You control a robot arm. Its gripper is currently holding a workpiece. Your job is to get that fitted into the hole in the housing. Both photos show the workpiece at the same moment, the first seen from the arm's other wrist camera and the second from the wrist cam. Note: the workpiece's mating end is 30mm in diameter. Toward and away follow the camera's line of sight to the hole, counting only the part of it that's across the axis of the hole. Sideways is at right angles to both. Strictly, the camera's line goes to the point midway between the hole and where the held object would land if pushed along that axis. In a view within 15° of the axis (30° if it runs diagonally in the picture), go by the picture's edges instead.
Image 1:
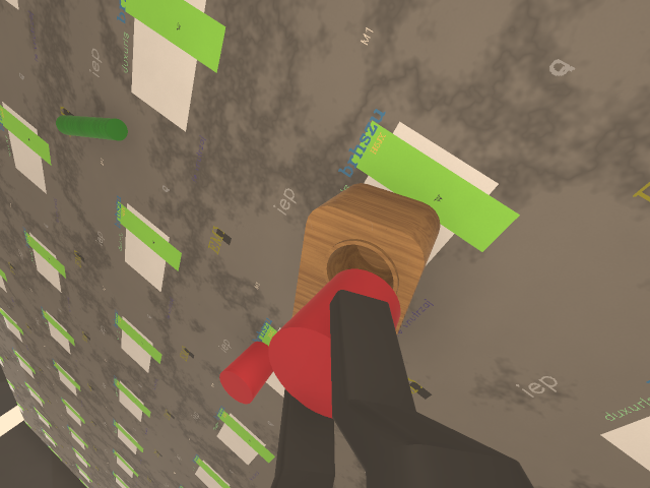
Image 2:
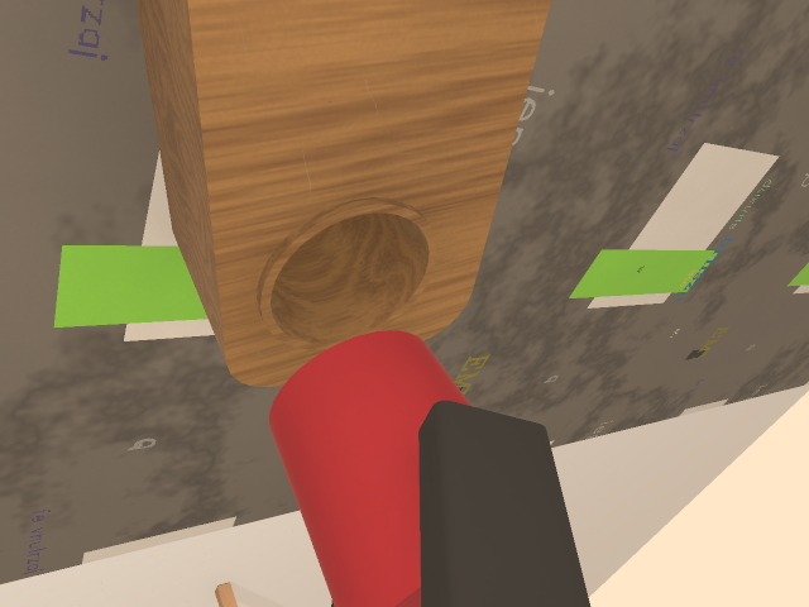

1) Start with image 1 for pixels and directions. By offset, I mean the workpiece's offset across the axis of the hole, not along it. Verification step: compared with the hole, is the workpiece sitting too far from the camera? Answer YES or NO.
NO

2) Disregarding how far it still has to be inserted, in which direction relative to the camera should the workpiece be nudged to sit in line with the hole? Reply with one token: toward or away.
away

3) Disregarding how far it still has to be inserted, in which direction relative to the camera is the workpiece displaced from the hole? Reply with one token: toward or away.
toward

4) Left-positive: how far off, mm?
-7.0 mm

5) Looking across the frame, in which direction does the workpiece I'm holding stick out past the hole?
To the right.
